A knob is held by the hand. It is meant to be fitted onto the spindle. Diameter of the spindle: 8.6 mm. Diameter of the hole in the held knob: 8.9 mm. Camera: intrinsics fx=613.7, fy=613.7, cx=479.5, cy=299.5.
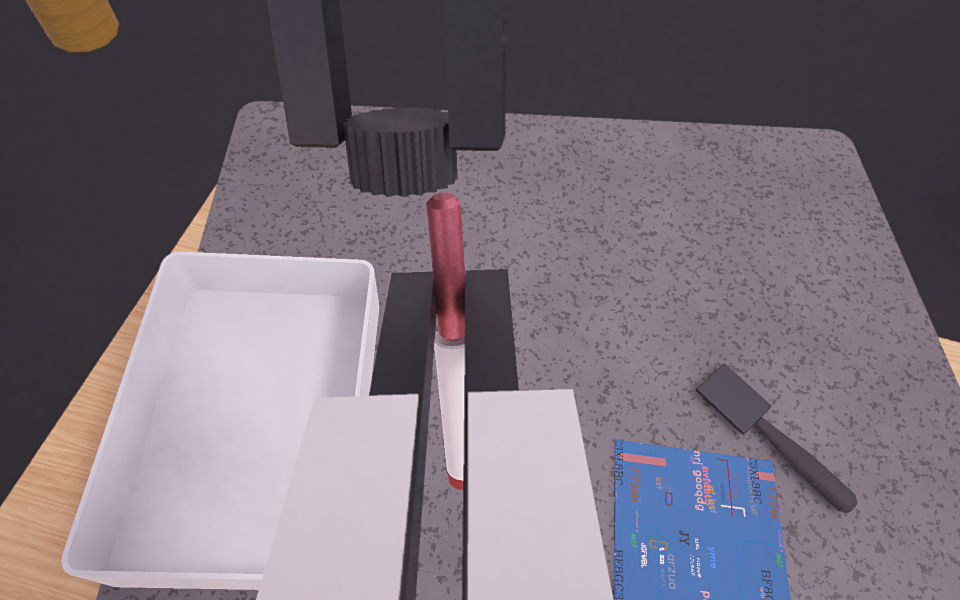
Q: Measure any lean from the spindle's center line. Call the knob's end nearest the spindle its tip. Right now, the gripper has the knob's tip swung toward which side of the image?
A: Left
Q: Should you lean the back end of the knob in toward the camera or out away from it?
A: toward
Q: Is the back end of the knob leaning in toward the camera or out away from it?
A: away
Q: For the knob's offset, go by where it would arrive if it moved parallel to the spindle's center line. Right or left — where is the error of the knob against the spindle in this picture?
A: Left
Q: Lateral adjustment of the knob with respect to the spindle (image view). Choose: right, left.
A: Right
